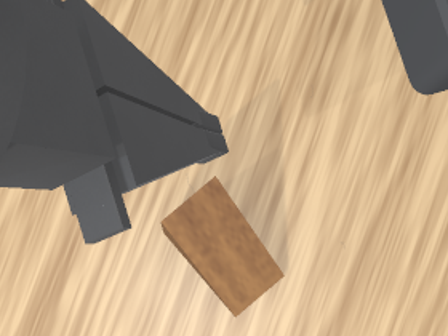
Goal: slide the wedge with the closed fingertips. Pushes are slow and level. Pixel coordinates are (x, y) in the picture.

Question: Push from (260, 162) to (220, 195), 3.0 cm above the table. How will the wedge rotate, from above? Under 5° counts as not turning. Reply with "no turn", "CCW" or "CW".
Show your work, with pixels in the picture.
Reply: In the picture, it goes mostly left.
The center of mass is at (214, 239). Projected to the push's height, it's at (215, 234).
The push's line passes above the center of mass.
Pushing left, above the center of mass, turns it counterclockwise.
Answer: CCW
